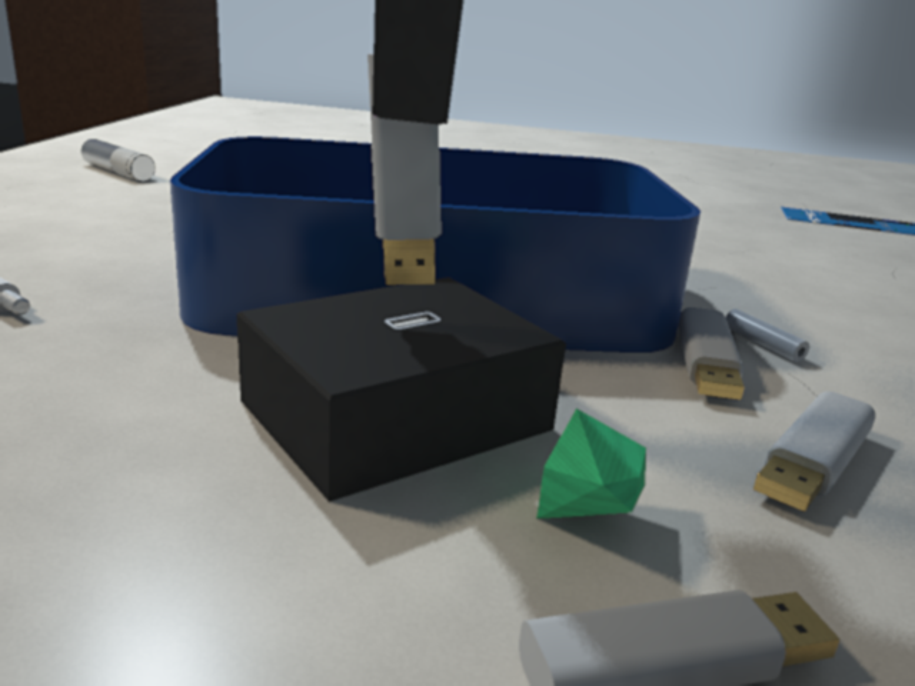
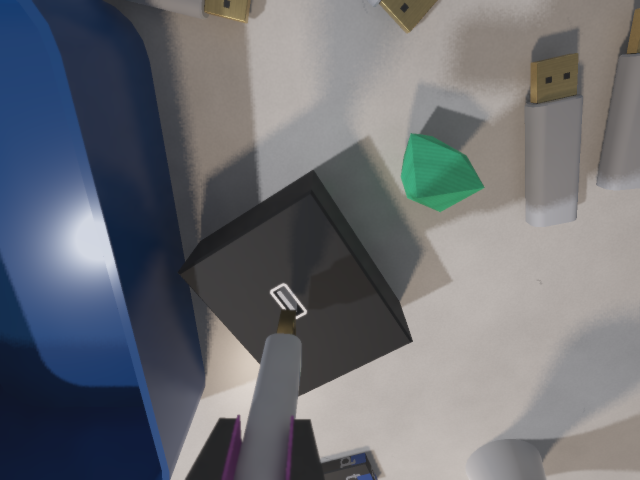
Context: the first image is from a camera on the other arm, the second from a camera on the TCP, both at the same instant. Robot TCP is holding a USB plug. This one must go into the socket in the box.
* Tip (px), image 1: [410, 282]
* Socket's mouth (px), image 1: [413, 320]
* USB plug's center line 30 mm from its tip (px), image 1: [406, 159]
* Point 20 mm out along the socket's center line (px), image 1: [417, 245]
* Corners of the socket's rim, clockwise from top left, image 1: [387, 321], [428, 313], [438, 319], [397, 327]
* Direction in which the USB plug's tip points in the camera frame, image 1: [0.01, 0.92, 0.38]
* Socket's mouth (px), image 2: [288, 302]
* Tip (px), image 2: [288, 324]
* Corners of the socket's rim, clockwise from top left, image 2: [272, 291], [284, 285], [304, 311], [293, 318]
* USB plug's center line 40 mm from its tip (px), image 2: [267, 449]
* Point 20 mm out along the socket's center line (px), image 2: [282, 341]
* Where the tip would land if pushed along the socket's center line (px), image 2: [291, 304]
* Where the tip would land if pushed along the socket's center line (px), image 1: [408, 321]
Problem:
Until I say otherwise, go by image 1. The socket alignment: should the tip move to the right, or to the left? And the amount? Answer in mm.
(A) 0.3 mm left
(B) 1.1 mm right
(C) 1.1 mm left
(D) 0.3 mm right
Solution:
B
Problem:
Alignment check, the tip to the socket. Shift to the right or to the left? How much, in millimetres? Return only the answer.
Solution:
Right, 1.1 mm
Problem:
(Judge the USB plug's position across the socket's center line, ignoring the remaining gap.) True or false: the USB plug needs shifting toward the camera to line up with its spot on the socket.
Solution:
False
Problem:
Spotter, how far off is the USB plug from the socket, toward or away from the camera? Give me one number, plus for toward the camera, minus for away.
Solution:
+0.9 mm
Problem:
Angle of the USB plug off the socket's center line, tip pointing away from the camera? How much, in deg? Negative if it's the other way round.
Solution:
-2
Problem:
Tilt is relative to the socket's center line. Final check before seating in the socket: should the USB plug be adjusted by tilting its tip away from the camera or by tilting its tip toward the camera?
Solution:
It should be adjusted by tilting its tip 2° away from the camera.
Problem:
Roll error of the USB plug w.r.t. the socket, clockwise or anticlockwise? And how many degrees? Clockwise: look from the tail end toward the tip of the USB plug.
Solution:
Clockwise, 34°
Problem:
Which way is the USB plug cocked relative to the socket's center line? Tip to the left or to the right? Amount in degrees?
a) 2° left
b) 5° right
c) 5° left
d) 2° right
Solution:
b
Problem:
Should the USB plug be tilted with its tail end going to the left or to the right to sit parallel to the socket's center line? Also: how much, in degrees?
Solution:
Right, 5°
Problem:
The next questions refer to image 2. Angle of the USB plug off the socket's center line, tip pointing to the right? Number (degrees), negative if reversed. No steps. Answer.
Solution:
1
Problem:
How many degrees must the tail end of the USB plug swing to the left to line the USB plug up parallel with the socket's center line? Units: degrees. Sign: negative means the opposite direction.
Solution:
-1
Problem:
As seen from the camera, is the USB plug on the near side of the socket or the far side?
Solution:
far
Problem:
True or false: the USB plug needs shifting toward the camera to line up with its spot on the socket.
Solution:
True
